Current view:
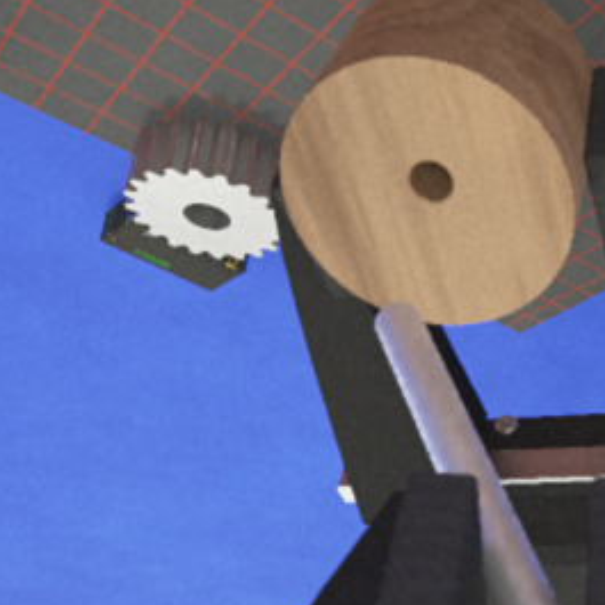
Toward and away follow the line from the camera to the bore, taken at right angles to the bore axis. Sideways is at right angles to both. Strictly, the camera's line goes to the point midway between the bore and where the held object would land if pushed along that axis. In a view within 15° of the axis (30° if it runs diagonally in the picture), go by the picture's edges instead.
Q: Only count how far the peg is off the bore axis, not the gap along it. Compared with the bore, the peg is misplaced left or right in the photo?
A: Right
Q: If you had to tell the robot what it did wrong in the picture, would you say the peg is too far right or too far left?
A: I'd say it's too far right.
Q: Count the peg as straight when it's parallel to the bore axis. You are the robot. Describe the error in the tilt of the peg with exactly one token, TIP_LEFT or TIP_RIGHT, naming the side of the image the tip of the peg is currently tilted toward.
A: TIP_LEFT
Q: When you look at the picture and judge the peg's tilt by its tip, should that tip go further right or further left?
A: The tip should go further right.
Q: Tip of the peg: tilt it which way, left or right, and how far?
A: 26° to the right
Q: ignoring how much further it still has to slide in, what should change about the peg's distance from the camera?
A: make it closer
